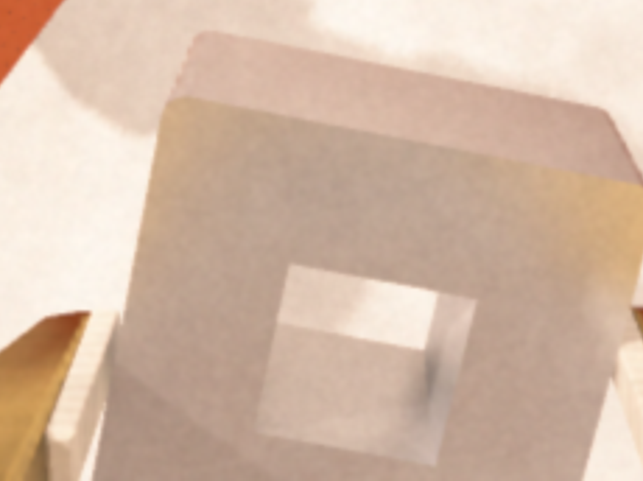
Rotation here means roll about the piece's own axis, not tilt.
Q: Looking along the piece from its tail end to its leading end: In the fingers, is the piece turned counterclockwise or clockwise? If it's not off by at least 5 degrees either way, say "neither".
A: Clockwise

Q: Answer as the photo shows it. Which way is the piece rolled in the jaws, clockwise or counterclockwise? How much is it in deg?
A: Clockwise, 12 degrees

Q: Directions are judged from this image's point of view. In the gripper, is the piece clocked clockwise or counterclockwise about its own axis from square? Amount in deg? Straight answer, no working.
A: Clockwise, 12 degrees
